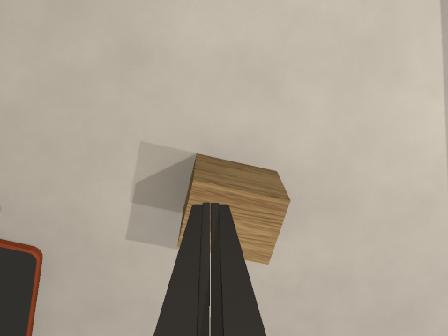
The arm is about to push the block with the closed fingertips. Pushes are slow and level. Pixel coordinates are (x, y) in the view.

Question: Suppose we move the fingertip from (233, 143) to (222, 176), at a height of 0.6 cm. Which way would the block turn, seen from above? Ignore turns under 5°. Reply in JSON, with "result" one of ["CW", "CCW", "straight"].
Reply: {"result": "CCW"}
